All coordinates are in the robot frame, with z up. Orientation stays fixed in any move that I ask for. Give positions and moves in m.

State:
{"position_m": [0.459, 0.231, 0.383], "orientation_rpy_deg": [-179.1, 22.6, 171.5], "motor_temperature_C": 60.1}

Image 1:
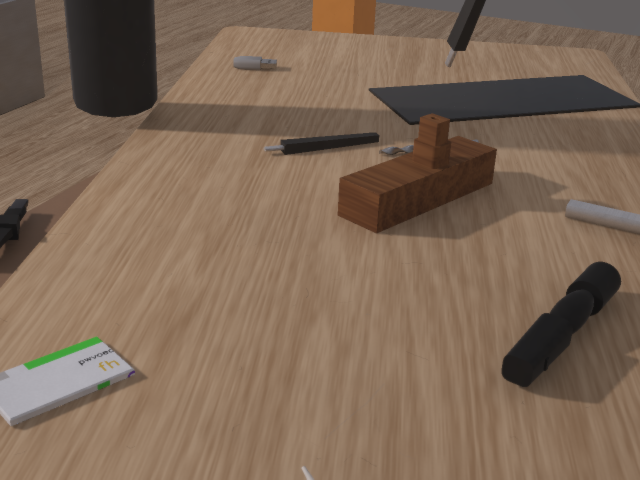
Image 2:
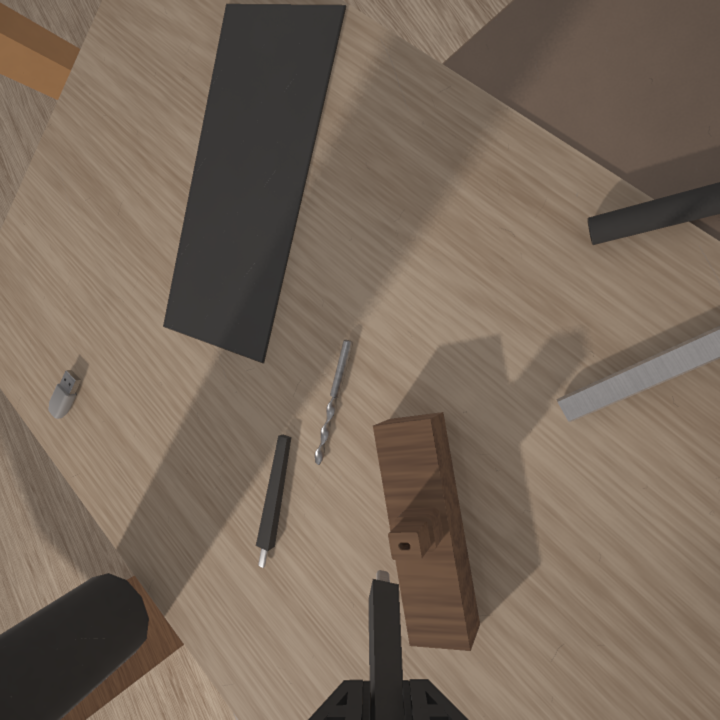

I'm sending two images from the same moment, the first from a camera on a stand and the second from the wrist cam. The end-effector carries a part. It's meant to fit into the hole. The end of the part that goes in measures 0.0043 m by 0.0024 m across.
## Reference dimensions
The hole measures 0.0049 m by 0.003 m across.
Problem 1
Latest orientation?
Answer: [-179.1, 22.6, 171.5]
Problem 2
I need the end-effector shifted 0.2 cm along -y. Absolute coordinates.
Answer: [0.459, 0.229, 0.383]
